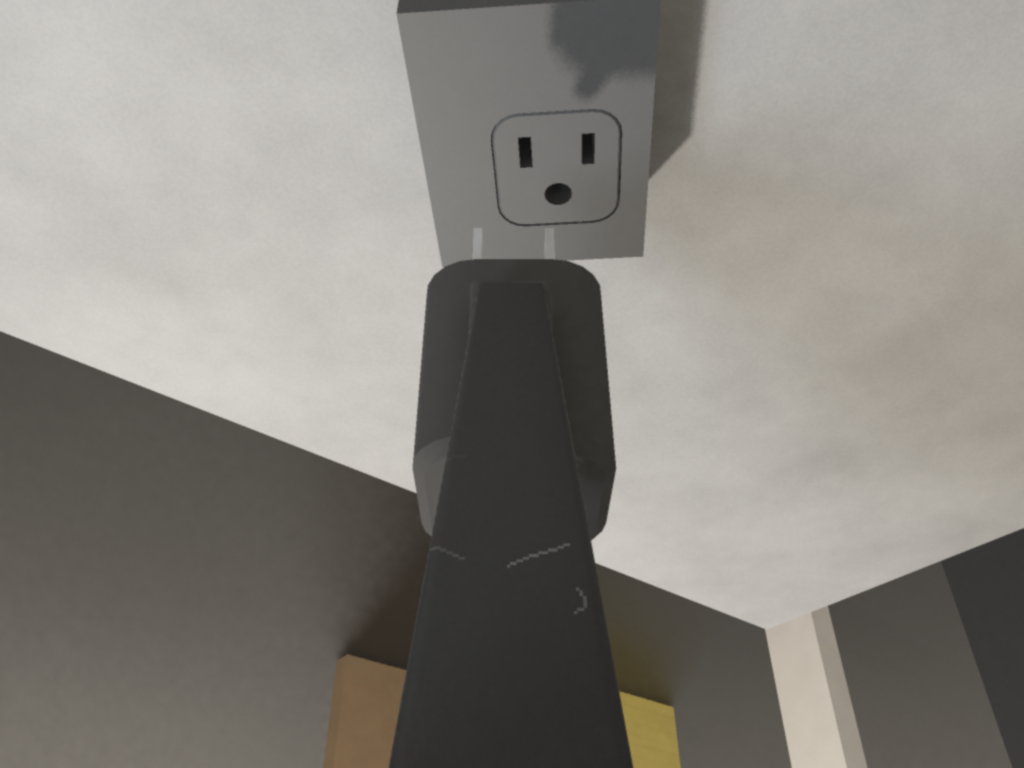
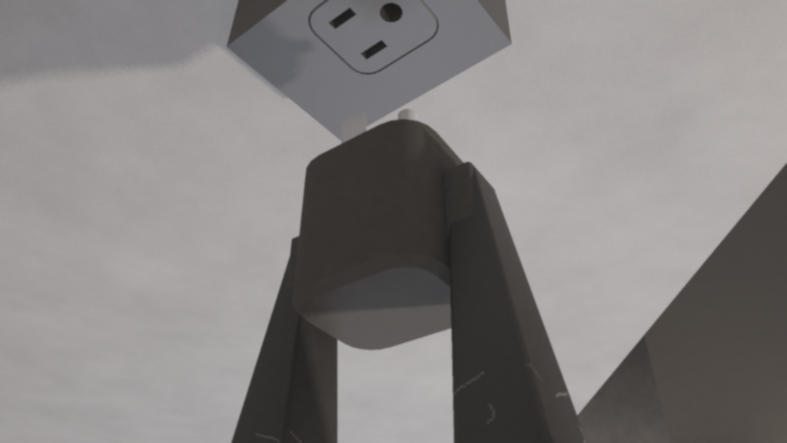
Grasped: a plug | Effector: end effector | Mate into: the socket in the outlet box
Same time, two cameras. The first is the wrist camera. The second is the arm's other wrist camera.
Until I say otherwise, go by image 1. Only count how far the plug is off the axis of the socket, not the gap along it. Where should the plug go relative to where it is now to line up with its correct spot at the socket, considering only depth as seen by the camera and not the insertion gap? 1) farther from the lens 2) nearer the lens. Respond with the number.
1

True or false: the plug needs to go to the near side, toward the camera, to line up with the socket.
False

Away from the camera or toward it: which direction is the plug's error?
Toward the camera.

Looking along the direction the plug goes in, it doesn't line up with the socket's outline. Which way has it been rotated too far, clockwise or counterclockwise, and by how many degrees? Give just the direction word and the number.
clockwise 4

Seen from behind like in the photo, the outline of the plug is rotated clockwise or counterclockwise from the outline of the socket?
clockwise

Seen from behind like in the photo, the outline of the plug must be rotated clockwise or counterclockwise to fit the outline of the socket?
counterclockwise

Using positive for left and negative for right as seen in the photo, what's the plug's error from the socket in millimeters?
+9 mm

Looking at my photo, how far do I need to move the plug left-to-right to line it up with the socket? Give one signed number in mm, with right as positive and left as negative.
+9 mm
